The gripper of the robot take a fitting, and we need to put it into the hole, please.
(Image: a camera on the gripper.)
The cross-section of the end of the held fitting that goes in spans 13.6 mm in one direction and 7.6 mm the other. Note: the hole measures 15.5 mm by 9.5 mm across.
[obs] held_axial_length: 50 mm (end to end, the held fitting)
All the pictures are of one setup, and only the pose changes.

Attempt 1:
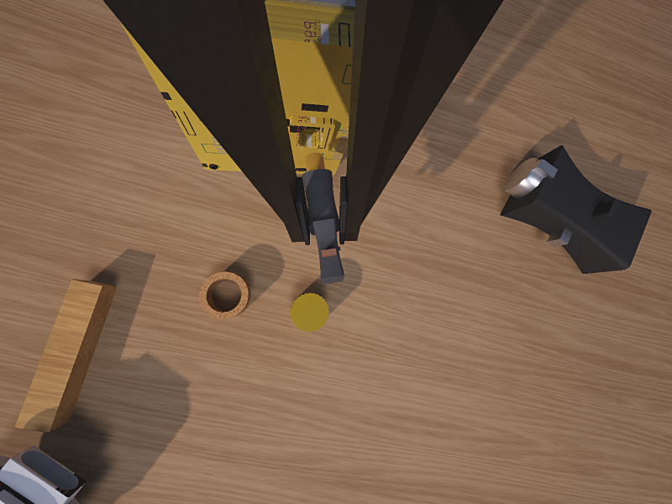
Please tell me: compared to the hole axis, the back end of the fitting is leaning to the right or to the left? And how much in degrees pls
Right, 7°

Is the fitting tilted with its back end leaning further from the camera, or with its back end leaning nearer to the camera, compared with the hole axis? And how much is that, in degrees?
Nearer, 2°

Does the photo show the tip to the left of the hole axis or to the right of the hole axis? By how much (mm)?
Right, 2 mm

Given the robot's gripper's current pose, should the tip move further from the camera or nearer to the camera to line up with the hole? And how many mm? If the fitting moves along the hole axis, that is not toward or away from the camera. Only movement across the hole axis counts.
Further, 1 mm
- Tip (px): (314, 160)
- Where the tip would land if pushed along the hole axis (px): (314, 138)
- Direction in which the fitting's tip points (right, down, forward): [-0.15, -0.97, 0.18]

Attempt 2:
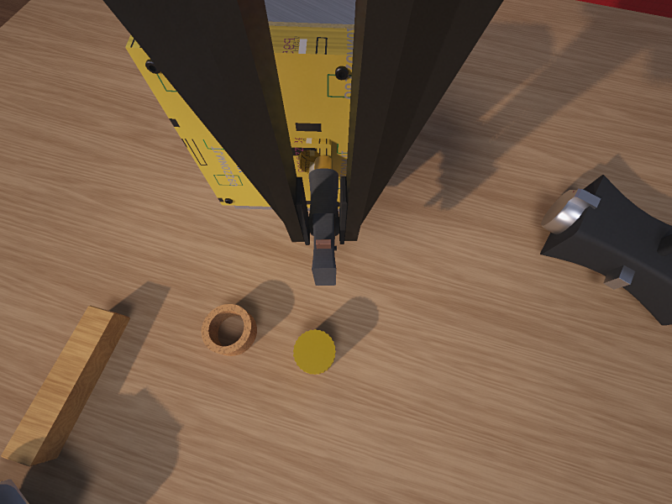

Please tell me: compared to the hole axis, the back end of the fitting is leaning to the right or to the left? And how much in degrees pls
Right, 3°

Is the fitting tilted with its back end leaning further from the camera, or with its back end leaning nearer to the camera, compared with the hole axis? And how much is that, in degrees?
Further, 2°

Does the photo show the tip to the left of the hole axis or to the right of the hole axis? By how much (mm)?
Right, 6 mm

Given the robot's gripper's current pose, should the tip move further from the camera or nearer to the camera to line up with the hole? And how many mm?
0 mm
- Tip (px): (323, 165)
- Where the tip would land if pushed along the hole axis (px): (323, 164)
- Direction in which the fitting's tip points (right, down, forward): [-0.02, -0.94, 0.34]

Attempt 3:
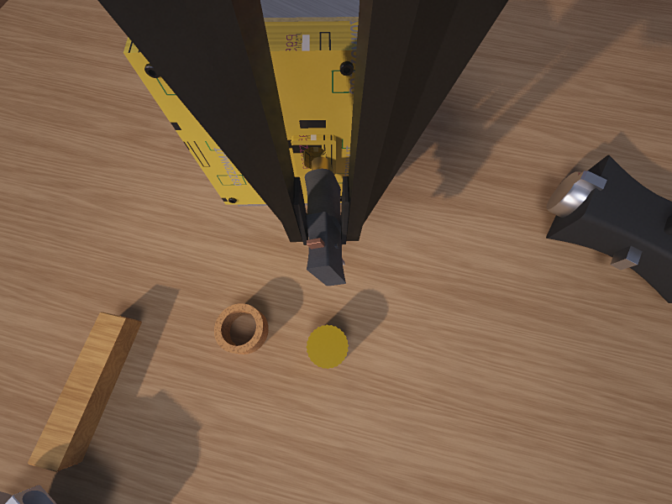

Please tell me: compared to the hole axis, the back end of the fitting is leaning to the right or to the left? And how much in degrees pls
Right, 2°

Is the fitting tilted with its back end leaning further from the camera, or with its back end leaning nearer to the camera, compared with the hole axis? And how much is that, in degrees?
Nearer, 2°

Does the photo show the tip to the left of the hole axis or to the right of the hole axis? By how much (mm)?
Right, 3 mm

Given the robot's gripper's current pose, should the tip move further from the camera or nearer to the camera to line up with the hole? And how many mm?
Nearer, 3 mm
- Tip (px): (322, 166)
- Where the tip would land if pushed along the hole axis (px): (322, 164)
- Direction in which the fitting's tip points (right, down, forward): [-0.05, -0.93, 0.37]

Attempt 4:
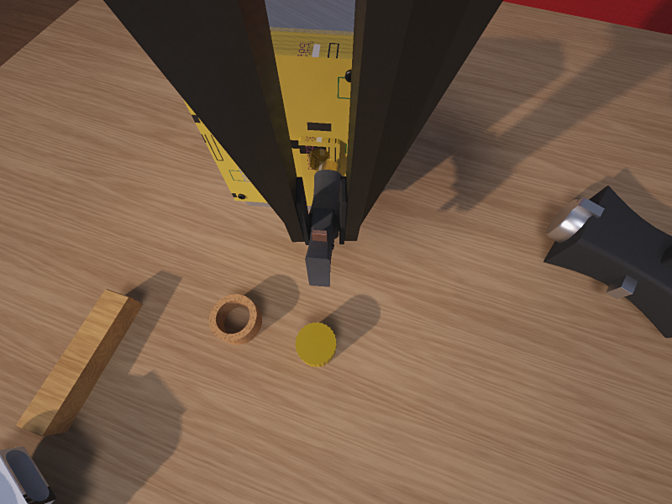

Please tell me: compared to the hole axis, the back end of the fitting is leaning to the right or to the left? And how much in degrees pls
0°

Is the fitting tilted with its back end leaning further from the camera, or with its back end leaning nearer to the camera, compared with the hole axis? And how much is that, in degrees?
Nearer, 4°

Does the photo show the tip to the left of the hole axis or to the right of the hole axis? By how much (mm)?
Right, 5 mm

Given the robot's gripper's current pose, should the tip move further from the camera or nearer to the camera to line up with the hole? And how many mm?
Further, 1 mm
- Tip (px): (330, 171)
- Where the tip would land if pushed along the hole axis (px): (331, 160)
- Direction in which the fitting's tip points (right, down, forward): [0.08, -0.88, 0.48]

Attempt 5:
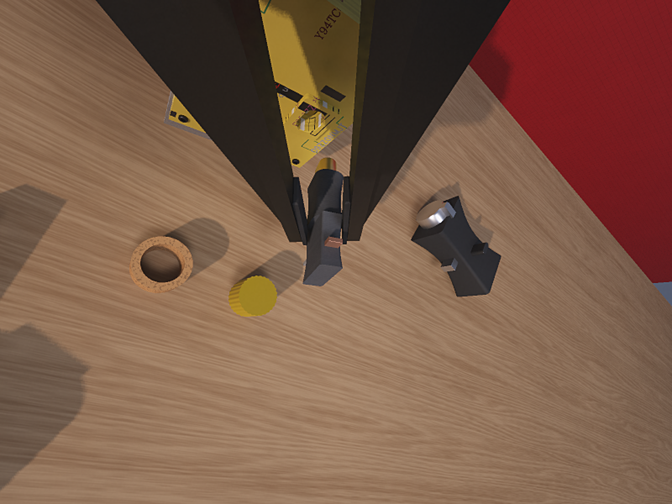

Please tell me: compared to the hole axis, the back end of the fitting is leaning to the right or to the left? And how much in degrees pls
0°

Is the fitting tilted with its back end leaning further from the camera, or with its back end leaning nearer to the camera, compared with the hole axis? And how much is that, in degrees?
Nearer, 8°

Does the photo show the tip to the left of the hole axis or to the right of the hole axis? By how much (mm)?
Right, 8 mm

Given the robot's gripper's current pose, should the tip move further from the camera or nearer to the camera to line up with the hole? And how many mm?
Nearer, 2 mm
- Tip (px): (325, 167)
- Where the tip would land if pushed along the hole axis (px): (327, 126)
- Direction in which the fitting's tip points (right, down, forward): [0.02, -0.92, 0.39]

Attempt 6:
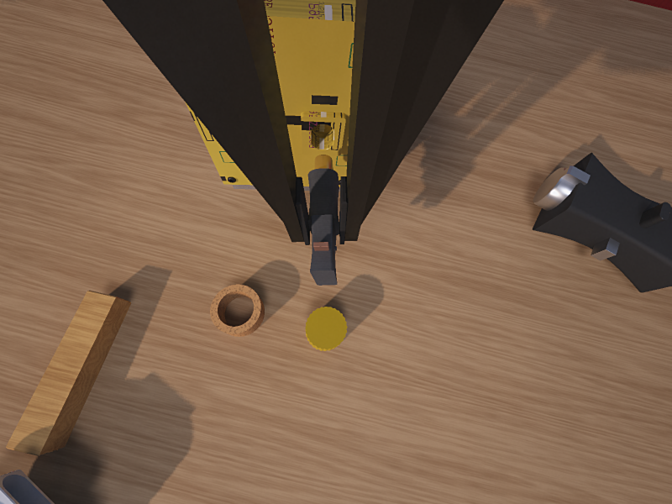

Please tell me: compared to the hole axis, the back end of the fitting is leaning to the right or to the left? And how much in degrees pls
0°

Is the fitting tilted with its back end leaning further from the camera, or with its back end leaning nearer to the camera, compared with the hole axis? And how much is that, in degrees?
Further, 2°

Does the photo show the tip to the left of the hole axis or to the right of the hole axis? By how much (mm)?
Right, 1 mm

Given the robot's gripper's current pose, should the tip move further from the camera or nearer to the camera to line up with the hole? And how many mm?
Nearer, 4 mm
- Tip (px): (324, 163)
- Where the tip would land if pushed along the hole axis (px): (323, 144)
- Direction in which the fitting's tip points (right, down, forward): [-0.02, -0.95, 0.31]
